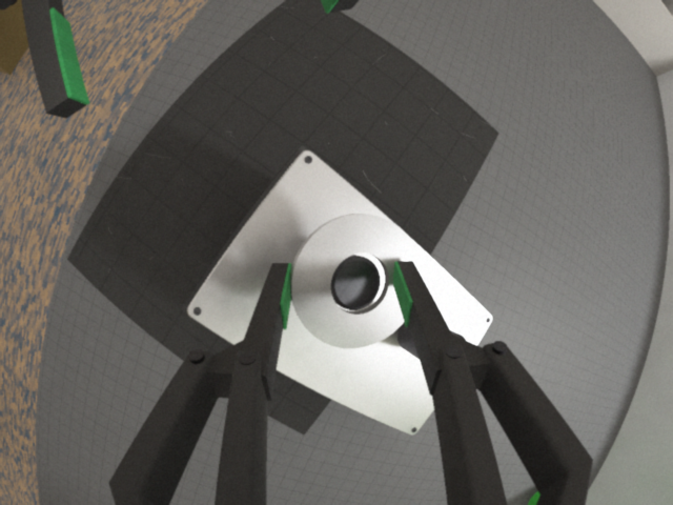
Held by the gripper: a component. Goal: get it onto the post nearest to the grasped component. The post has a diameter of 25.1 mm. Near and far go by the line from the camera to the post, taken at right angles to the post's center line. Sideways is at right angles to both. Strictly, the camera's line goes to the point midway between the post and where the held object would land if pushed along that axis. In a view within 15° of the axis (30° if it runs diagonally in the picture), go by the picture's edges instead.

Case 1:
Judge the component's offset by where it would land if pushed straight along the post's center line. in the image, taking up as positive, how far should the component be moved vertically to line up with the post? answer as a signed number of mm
-0.8 mm
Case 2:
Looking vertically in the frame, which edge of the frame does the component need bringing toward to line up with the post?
The bottom edge
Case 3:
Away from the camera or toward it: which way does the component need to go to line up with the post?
away
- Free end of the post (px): [357, 284]
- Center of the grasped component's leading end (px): [356, 281]
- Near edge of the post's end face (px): [337, 275]
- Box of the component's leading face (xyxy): [289, 213, 414, 344]
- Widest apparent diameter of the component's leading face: 134 px
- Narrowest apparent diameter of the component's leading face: 121 px
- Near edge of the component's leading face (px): [296, 254]
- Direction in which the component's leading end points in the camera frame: [-0.30, -0.13, 0.94]
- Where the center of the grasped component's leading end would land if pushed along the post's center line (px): [353, 280]
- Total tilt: 3.2 degrees
